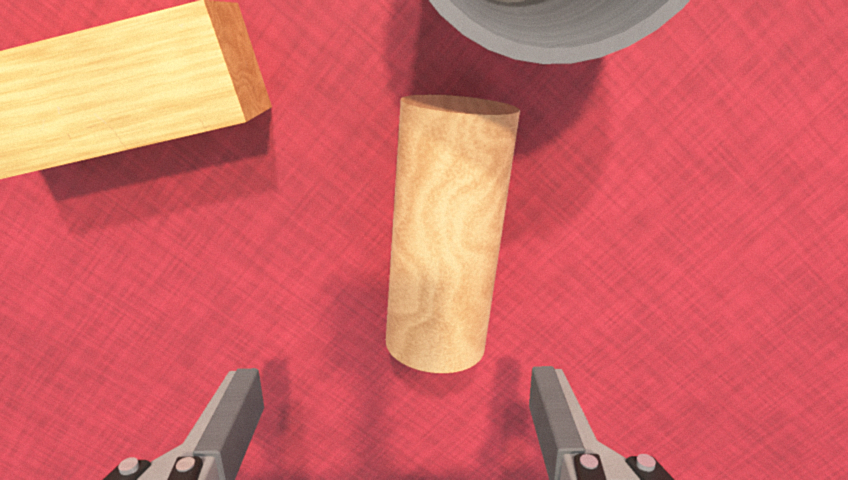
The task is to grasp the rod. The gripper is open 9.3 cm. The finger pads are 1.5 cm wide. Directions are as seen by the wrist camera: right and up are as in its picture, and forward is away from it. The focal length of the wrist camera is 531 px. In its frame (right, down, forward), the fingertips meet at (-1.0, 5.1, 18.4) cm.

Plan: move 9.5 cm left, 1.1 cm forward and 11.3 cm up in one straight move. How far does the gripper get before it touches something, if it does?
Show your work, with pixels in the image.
Path of the gripper's tip: (396, 387) to (139, 70)
Height above the table: 5.4 cm to 0.0 cm
After 3.9 cm, a finger hits the rod at (459, 280).
Answer: About 3.9 cm
